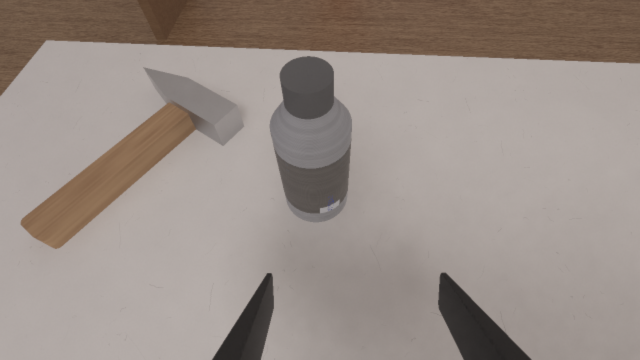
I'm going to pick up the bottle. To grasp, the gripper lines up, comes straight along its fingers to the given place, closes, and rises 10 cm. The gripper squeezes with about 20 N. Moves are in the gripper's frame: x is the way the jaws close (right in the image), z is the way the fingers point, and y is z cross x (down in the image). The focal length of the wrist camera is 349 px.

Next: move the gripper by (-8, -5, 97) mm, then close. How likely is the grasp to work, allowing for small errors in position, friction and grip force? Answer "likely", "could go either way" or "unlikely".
unlikely

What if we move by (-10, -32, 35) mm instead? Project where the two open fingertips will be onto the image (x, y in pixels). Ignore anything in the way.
(262, 196) and (401, 195)

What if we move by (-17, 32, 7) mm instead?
(244, 343) and (394, 343)

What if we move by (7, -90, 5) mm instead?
(283, 75) and (468, 71)
